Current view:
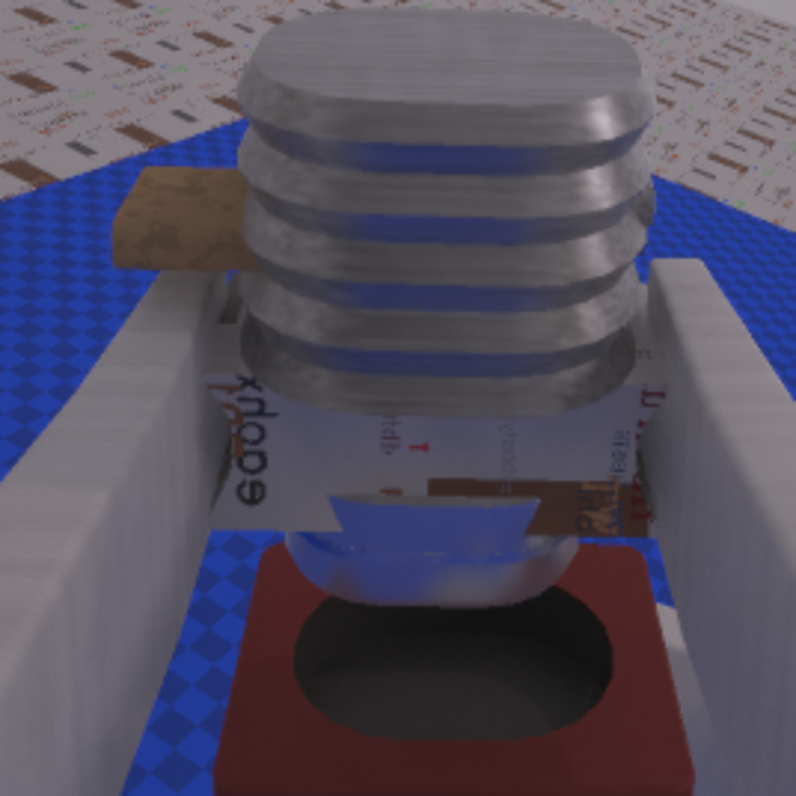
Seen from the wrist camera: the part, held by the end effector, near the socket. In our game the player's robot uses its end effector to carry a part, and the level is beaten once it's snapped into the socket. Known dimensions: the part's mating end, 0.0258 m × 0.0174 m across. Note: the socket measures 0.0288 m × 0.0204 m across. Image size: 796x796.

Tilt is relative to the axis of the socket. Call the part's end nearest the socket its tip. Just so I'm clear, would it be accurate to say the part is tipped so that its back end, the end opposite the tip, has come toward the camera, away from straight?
Yes

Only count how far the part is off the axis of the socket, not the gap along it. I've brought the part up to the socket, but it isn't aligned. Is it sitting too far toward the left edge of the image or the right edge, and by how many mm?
The left edge, 2.2 mm
